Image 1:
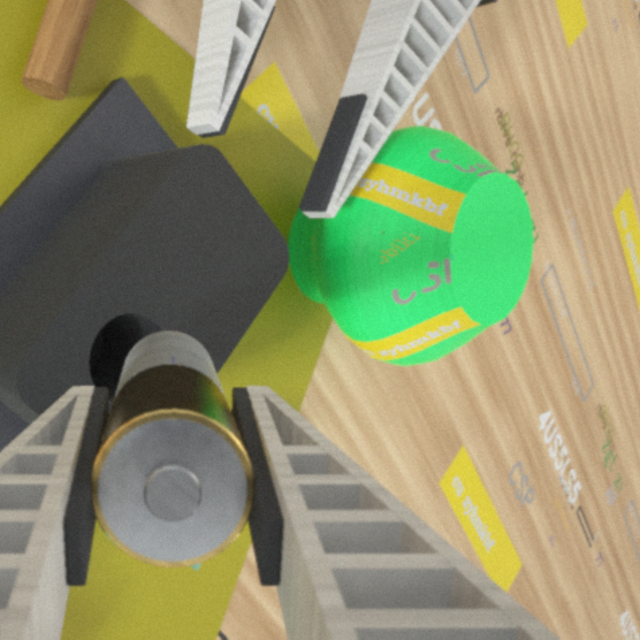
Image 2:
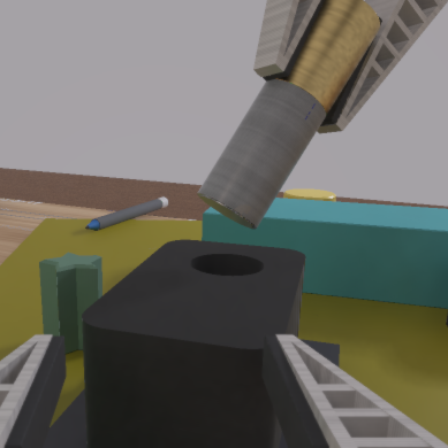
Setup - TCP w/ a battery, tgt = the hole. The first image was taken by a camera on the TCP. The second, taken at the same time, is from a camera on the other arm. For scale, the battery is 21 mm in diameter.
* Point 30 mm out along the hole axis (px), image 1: [204, 380]
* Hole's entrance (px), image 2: [226, 264]
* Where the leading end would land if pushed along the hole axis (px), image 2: [223, 262]
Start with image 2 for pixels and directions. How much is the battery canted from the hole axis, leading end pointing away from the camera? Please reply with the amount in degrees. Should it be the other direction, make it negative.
-21
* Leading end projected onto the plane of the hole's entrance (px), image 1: [131, 364]
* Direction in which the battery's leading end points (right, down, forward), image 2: [-0.52, 0.85, 0.03]
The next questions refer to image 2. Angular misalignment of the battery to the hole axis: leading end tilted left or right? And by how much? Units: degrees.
Left, 29°
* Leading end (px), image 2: [226, 212]
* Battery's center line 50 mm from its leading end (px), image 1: [170, 442]
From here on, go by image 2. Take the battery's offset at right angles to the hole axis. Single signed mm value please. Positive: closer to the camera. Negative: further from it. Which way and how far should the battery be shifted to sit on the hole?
1.0
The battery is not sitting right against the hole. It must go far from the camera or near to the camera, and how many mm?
Near to the camera, by 1.0 mm.
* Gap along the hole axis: 16.2 mm
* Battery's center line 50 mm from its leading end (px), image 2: [313, 70]
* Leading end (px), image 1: [168, 375]
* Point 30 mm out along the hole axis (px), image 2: [231, 167]
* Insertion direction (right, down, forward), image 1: [-0.57, -0.10, 0.82]
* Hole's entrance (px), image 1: [129, 358]
